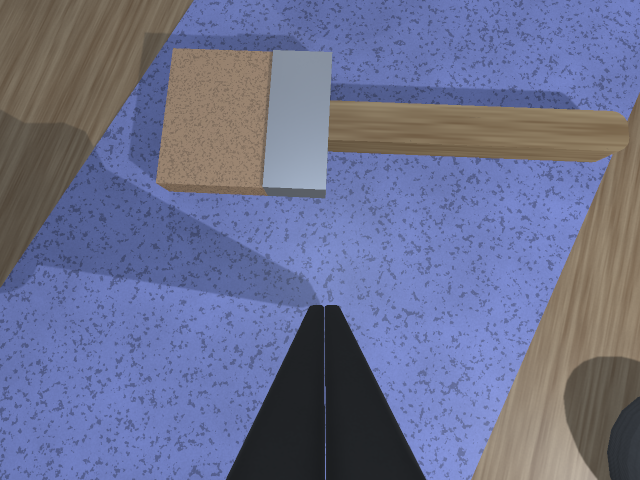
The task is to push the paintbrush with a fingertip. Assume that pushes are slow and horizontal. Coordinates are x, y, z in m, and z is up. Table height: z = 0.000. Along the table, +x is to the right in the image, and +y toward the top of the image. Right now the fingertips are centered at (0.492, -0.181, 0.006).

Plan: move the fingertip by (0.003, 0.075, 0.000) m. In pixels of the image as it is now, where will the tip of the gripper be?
(331, 139)

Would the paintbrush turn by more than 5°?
No.

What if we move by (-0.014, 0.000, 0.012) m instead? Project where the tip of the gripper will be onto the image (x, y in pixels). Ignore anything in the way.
(287, 313)

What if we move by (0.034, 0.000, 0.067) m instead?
(492, 336)

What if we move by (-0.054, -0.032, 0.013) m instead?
(173, 407)

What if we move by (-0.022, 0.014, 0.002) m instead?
(269, 276)
